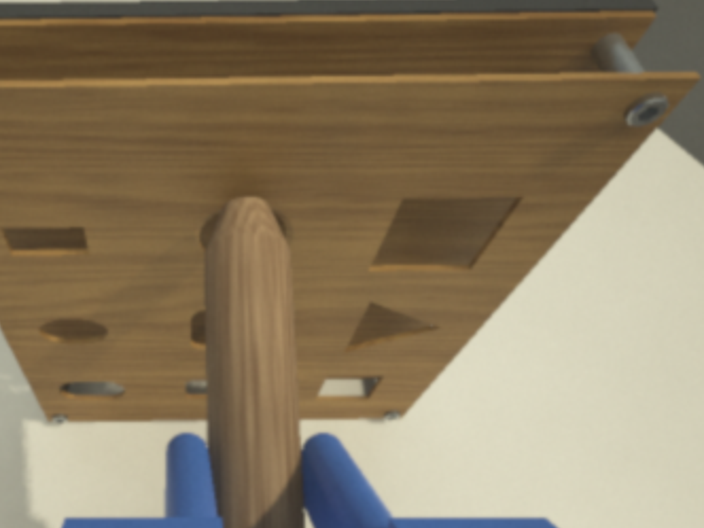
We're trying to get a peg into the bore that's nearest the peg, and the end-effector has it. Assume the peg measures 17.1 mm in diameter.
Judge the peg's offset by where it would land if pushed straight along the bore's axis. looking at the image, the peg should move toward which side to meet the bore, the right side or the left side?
the left side
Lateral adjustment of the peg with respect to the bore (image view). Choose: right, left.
Left
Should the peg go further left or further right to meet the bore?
left
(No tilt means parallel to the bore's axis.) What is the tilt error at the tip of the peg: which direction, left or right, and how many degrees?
Right, 2.9°
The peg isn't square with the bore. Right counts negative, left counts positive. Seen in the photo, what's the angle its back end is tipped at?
2.9°
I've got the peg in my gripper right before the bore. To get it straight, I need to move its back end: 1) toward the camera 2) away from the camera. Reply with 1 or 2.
1
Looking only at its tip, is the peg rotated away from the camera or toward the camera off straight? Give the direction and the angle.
Toward the camera, 15.1°
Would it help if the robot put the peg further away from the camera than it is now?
Yes
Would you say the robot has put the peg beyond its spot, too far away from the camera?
No
